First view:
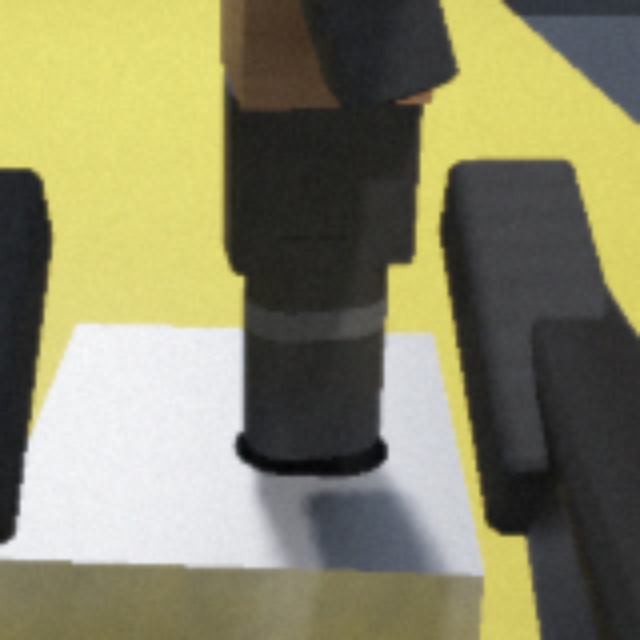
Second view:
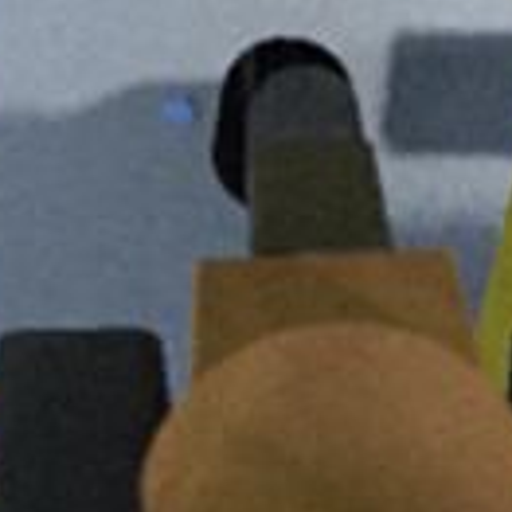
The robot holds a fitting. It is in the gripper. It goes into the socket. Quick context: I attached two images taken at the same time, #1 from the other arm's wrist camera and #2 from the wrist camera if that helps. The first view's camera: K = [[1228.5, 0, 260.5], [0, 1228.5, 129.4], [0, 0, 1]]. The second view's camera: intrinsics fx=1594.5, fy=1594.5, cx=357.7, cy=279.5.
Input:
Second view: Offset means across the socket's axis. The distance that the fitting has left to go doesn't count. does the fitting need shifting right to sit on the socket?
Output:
no
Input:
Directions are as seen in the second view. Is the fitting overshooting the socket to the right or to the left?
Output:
right
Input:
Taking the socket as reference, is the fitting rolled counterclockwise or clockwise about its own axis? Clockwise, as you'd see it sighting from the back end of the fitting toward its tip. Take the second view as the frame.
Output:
counterclockwise
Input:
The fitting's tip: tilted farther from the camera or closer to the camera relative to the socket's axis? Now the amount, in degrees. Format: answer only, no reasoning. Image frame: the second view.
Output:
0.4° closer
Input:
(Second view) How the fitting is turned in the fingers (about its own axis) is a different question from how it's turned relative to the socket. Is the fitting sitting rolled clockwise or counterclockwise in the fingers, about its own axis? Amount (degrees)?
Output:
0.0°
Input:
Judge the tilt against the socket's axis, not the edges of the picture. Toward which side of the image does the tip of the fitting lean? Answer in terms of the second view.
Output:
Left
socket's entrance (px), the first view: [310, 446]
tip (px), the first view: [311, 432]
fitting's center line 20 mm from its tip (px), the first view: [317, 225]
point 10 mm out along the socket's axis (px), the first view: [313, 346]
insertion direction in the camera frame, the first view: [-0.01, 0.96, 0.29]
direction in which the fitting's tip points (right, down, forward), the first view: [-0.01, 0.94, 0.33]
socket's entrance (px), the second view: [282, 128]
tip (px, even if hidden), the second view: [305, 144]
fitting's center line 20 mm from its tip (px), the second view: [317, 270]
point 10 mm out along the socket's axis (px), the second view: [279, 182]
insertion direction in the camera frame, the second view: [-0.02, -0.45, 0.89]
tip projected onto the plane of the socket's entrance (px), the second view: [305, 132]
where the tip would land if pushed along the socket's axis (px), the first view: [310, 456]
